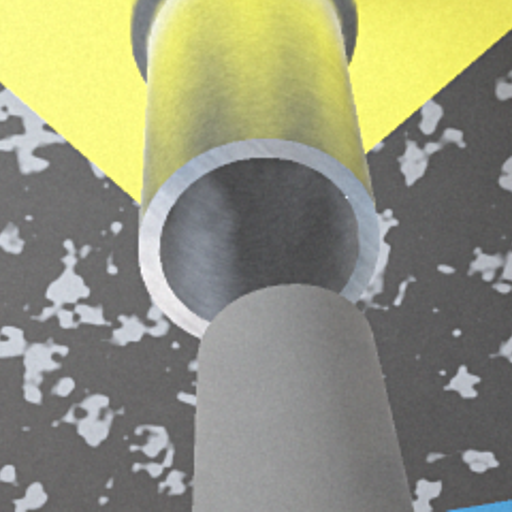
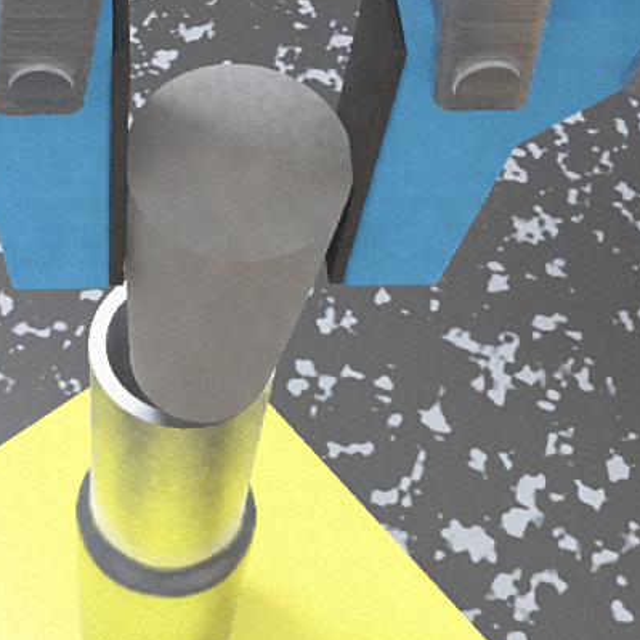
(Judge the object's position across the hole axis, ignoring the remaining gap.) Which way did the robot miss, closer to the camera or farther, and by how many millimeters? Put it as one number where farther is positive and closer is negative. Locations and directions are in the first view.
+6.2 mm

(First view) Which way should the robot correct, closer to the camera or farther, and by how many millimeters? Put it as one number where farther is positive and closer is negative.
-6.2 mm

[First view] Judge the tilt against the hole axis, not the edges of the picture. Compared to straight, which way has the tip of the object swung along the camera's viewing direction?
Toward the camera

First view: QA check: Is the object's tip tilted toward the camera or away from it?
The tip is tilted 7° toward the camera.

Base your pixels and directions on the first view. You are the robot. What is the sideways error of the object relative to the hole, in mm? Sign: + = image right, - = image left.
+1.6 mm

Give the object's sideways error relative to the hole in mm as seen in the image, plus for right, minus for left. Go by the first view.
+1.6 mm

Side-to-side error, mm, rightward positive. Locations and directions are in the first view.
1.6 mm
